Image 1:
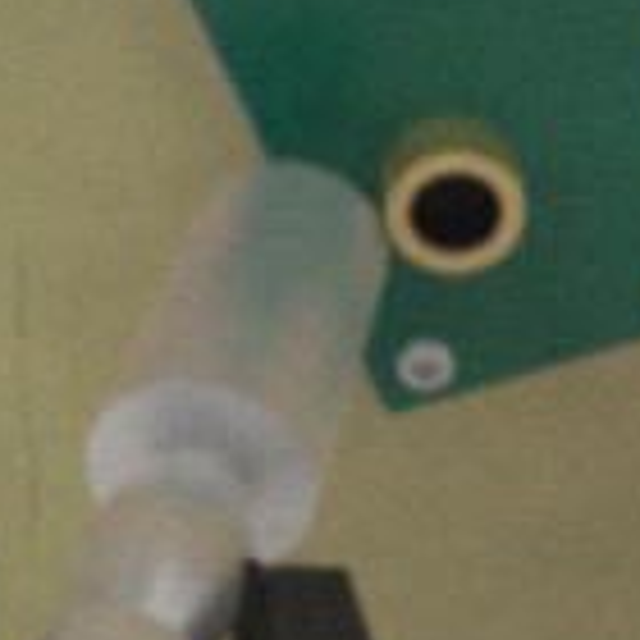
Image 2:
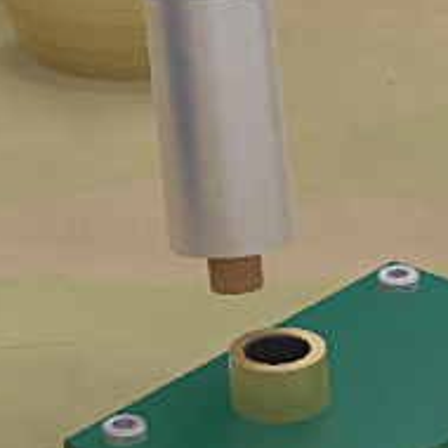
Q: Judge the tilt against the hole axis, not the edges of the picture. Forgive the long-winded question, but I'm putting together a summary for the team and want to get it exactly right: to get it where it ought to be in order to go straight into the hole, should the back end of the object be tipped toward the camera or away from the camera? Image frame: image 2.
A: Toward

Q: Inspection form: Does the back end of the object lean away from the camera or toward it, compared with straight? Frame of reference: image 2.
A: The back end leans 10.8° away from the camera.

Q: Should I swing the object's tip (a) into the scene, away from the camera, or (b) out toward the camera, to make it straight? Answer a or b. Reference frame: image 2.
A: a

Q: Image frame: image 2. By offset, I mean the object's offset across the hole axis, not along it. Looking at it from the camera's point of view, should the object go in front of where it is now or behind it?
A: front

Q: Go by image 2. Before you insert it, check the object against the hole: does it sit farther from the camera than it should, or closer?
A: Farther

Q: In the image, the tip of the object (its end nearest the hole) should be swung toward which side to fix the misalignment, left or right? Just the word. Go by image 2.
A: left

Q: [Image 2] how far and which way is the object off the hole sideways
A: 4.6 mm left

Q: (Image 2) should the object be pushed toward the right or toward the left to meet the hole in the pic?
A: toward the right
